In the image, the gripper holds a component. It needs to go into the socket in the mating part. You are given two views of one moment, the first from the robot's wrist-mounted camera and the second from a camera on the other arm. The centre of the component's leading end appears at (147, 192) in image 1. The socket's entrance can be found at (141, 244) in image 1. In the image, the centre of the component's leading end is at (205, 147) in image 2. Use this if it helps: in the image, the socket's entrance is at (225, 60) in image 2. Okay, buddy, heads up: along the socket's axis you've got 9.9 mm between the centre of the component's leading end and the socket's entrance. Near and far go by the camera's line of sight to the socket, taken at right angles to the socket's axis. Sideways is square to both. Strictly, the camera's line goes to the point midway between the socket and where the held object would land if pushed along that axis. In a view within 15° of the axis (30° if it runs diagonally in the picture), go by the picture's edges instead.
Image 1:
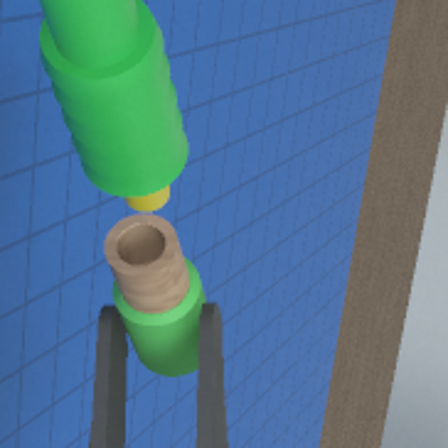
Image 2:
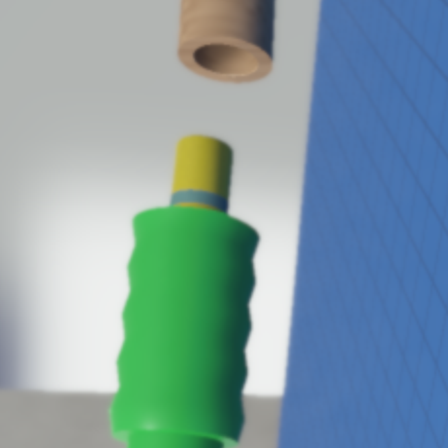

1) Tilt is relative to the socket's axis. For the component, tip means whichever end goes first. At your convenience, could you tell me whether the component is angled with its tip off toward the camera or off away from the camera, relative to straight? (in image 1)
Away
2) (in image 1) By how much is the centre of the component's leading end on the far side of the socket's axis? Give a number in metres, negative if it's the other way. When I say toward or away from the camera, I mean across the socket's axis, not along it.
0.0015
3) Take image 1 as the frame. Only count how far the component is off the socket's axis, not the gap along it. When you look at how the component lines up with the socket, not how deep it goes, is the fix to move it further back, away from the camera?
No
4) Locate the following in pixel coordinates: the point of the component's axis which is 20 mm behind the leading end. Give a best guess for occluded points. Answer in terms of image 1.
(122, 111)
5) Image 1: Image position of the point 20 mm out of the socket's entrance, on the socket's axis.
(113, 167)
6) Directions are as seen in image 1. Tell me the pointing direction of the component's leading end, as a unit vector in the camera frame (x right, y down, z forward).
[-0.01, 0.38, 0.92]
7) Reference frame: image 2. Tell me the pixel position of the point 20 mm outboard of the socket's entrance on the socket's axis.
(216, 219)
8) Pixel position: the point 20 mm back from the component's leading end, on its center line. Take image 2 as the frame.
(189, 305)
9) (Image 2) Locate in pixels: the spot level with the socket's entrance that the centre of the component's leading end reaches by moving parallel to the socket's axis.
(210, 71)
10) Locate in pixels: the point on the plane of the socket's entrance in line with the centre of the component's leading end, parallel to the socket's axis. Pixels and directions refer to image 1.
(159, 229)
